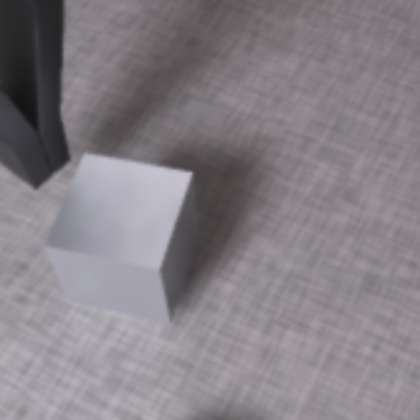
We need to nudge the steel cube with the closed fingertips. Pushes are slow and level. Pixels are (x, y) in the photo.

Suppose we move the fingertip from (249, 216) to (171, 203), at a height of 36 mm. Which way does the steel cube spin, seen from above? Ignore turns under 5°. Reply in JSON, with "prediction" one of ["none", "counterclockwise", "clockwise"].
{"prediction": "counterclockwise"}
